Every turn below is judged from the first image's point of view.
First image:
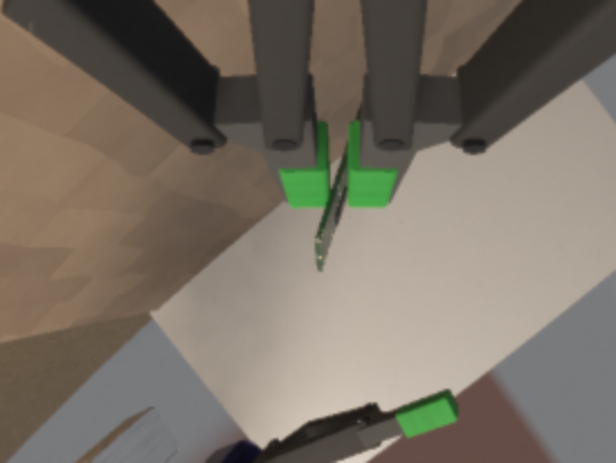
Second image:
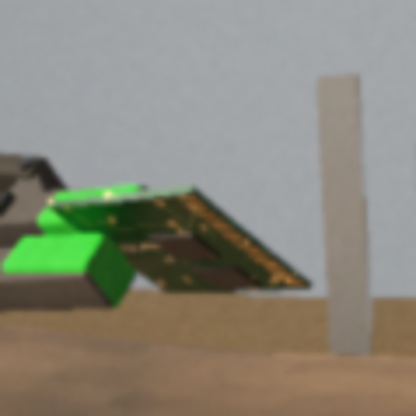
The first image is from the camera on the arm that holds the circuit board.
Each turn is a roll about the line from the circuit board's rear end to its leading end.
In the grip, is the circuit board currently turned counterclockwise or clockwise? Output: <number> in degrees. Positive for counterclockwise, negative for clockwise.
-17
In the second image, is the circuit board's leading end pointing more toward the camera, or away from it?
toward
